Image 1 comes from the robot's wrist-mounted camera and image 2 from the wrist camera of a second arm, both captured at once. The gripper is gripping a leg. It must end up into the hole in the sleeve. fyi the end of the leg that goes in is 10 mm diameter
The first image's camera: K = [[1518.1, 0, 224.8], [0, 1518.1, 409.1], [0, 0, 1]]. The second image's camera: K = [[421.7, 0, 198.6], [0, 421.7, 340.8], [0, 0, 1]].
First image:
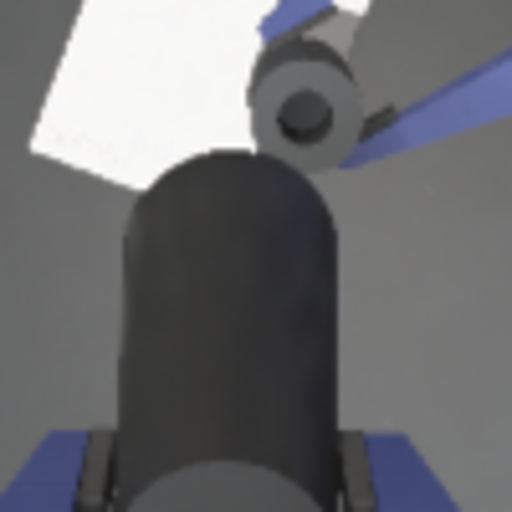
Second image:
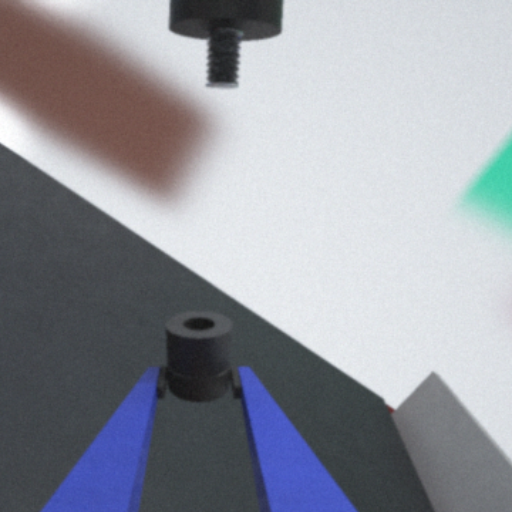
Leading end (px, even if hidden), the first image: (231, 230)
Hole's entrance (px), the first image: (305, 118)
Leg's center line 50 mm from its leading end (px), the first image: (228, 342)
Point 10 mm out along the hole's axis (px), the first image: (307, 130)
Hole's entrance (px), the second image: (199, 323)
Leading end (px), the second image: (222, 87)
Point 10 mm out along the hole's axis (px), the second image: (199, 294)
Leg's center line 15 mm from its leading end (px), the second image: (225, 22)
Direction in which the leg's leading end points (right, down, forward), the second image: [-0.03, 0.89, 0.45]
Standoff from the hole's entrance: 67.9 mm
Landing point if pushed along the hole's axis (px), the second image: (217, 309)
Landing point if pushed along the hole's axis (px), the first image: (231, 123)
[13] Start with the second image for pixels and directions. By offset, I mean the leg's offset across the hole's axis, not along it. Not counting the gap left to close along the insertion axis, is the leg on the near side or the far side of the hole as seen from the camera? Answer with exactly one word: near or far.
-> far
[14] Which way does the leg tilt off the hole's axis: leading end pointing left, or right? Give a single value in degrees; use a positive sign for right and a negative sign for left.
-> -2
